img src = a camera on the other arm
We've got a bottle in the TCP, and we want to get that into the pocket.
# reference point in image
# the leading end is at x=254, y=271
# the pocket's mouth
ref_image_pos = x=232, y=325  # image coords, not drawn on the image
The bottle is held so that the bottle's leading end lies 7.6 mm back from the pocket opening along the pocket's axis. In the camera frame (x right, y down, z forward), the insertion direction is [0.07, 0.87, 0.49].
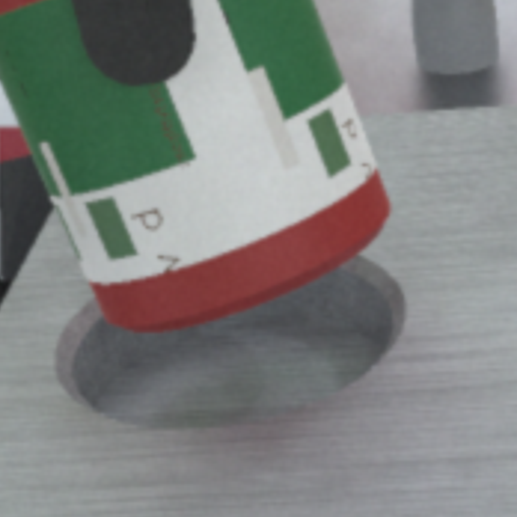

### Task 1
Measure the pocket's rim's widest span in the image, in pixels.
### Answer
326 px
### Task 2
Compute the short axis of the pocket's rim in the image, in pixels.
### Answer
163 px
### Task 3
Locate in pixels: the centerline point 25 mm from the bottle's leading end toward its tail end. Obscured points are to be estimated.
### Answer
x=183, y=98
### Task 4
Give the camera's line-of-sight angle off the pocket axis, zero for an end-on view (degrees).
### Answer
60°
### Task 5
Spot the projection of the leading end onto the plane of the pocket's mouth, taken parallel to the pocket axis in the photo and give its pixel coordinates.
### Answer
x=263, y=319
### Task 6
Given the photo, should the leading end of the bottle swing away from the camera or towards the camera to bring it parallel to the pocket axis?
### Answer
away
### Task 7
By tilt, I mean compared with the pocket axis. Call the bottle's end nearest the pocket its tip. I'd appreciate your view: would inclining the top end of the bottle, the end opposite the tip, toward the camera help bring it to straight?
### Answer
Yes
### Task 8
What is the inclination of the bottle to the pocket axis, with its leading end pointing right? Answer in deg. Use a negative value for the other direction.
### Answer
+12
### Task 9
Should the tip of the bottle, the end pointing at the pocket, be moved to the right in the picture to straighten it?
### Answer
No
